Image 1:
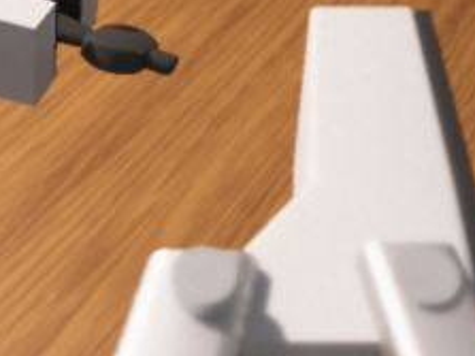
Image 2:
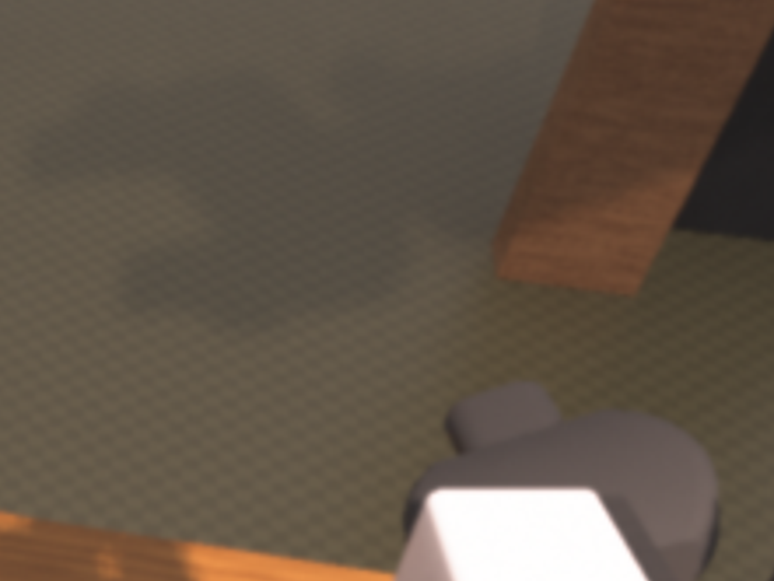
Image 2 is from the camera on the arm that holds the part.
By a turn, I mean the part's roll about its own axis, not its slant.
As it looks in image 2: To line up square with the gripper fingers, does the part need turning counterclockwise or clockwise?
Clockwise

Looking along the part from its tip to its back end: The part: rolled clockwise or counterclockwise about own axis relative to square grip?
Clockwise

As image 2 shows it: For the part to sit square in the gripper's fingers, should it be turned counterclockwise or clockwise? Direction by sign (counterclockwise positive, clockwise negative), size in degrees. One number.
-25
